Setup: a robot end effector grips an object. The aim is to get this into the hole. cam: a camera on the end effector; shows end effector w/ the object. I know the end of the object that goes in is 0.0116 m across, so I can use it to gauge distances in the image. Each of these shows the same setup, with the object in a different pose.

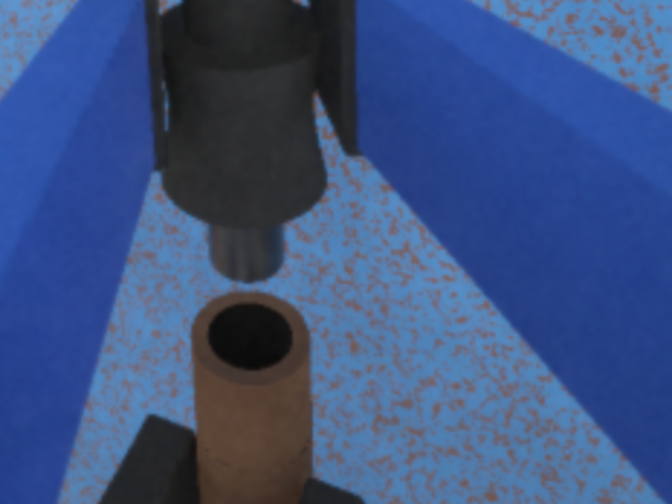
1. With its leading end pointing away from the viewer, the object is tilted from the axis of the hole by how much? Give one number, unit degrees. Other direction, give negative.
0.0
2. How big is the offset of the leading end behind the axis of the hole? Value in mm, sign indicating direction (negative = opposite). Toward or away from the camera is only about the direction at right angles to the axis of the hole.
0.0
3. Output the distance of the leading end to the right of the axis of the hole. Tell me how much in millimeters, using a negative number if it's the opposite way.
0.0
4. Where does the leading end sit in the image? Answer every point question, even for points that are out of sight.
[246, 256]
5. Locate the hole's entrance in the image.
[249, 334]
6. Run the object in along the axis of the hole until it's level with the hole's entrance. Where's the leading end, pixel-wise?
[249, 334]
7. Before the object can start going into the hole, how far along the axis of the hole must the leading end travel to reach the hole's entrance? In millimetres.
14.1 mm

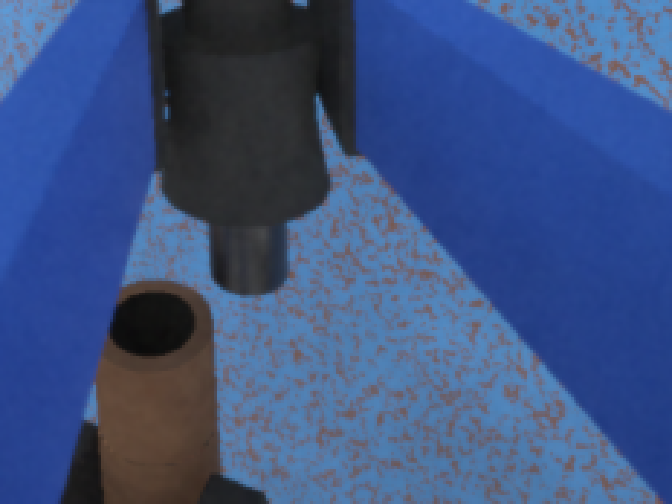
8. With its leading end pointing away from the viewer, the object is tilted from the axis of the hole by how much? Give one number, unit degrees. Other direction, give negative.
-4.7
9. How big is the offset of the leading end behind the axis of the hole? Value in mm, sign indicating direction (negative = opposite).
-1.0
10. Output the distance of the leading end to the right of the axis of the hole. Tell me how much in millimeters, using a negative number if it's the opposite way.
14.8
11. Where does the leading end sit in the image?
[249, 272]
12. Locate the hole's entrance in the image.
[151, 322]
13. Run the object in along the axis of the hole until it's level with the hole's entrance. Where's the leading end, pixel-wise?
[251, 324]
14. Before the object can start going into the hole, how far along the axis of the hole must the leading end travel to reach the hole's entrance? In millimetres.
8.7 mm

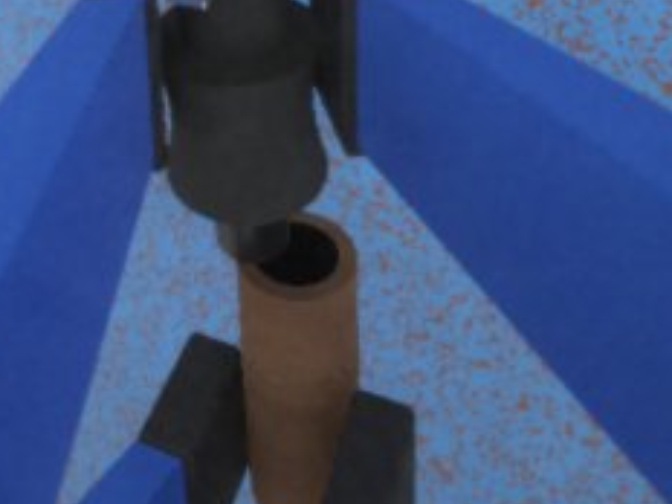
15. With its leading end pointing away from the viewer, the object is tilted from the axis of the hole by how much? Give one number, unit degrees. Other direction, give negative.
4.2
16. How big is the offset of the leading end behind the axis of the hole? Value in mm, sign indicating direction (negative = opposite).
2.6
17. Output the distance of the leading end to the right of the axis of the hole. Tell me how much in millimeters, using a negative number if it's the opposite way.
-6.5
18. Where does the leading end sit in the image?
[252, 235]
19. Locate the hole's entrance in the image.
[295, 252]
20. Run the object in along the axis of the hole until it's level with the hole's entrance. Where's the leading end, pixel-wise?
[252, 239]
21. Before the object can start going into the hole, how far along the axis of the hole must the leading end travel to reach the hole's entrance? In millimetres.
0.8 mm

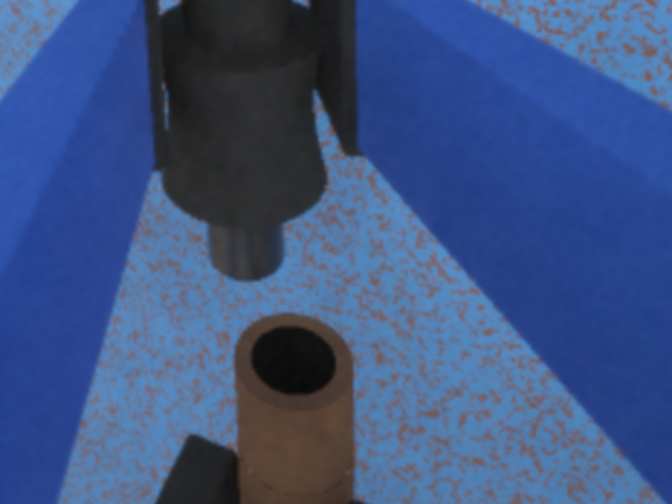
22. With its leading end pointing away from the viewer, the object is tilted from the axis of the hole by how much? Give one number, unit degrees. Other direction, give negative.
0.0
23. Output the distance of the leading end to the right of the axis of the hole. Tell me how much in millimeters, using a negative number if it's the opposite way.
-6.7
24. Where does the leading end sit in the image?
[246, 254]
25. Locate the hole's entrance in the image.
[293, 359]
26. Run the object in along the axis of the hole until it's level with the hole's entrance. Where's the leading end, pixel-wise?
[250, 358]
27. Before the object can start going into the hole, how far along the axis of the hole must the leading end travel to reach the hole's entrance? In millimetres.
19.2 mm

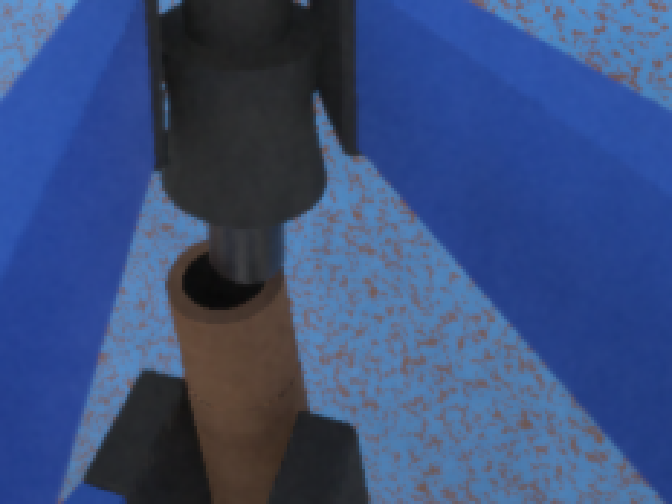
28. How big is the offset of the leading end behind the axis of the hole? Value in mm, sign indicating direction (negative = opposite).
-2.1
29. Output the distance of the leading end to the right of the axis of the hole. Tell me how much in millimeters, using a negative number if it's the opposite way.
4.0
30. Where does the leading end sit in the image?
[246, 256]
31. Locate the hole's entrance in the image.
[224, 276]
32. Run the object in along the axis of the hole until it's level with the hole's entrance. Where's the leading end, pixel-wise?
[251, 281]
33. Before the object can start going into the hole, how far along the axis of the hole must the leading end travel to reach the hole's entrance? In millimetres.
4.5 mm

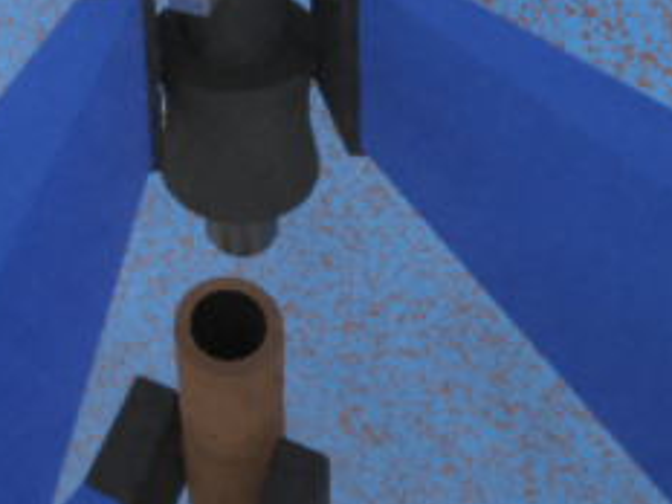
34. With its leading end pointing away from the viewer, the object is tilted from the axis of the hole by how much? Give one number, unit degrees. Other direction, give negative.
0.0
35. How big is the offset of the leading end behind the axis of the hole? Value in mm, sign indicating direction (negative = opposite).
0.3
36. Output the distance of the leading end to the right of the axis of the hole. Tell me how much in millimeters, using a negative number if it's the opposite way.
2.9
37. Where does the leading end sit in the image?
[241, 228]
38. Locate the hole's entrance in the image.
[228, 323]
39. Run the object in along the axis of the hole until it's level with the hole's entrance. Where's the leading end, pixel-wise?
[245, 322]
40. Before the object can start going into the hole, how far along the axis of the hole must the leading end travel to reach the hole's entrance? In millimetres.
21.8 mm

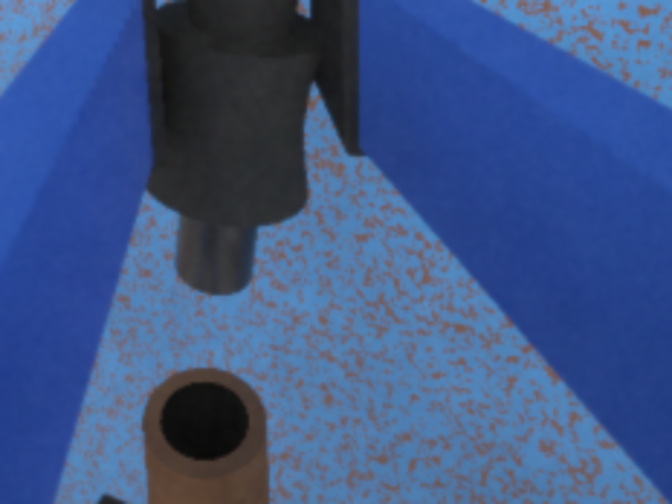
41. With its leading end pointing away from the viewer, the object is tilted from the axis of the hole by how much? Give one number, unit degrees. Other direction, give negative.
-6.5
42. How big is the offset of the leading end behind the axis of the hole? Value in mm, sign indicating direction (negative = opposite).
3.4
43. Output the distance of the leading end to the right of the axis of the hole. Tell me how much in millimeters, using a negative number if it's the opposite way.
2.5
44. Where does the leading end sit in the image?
[213, 270]
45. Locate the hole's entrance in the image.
[204, 419]
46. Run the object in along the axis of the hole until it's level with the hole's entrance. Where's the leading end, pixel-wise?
[219, 399]
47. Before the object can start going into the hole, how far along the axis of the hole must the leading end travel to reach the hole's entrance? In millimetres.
22.9 mm

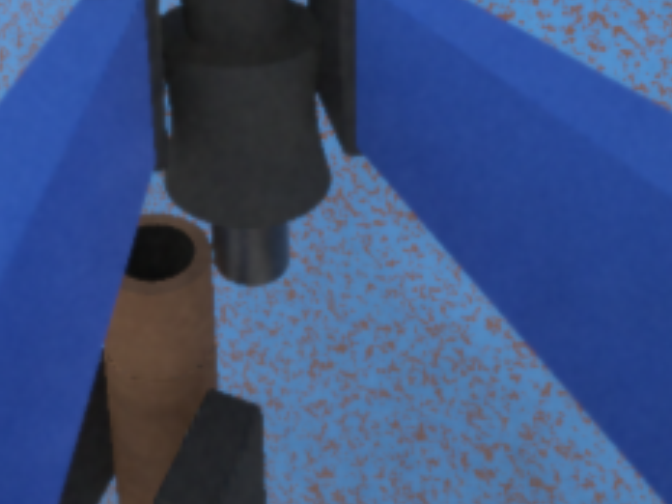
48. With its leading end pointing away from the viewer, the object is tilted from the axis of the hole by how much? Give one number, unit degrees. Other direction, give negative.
-1.5
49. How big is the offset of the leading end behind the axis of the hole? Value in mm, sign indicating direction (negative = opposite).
-7.3
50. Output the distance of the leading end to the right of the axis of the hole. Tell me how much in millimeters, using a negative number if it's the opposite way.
15.1
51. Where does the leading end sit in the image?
[251, 260]
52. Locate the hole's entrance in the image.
[153, 251]
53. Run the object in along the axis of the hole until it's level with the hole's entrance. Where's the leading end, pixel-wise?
[252, 281]
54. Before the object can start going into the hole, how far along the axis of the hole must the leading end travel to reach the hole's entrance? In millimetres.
3.8 mm
